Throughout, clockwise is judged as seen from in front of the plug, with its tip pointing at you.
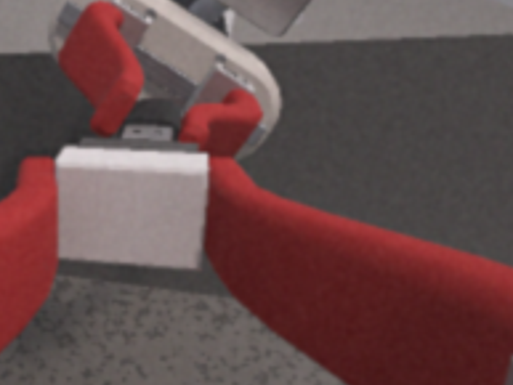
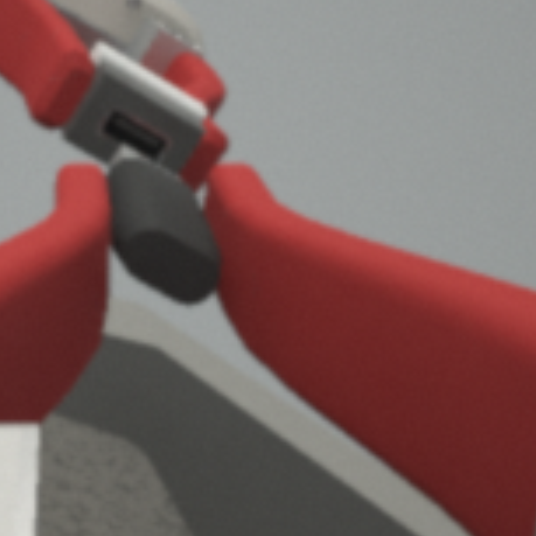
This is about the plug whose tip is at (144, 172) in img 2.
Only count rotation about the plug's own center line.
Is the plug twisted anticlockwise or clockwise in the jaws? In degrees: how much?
31 degrees anticlockwise
